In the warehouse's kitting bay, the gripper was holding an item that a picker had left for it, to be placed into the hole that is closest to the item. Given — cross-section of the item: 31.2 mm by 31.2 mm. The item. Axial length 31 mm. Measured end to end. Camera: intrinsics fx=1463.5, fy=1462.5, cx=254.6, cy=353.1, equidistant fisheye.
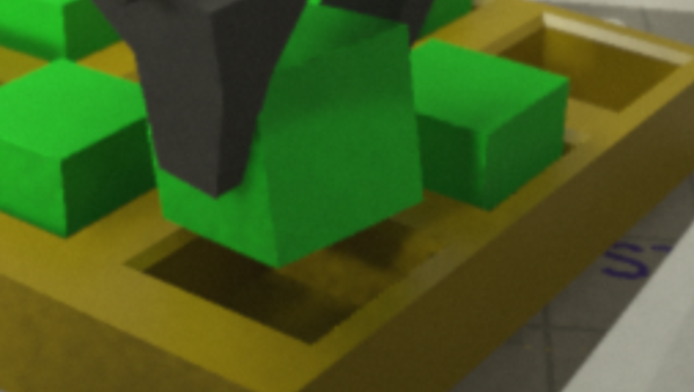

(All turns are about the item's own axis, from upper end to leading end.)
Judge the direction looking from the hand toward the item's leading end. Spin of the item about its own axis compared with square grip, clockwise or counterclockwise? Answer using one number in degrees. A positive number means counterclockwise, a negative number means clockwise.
-13

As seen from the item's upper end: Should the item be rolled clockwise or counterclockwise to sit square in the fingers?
counterclockwise
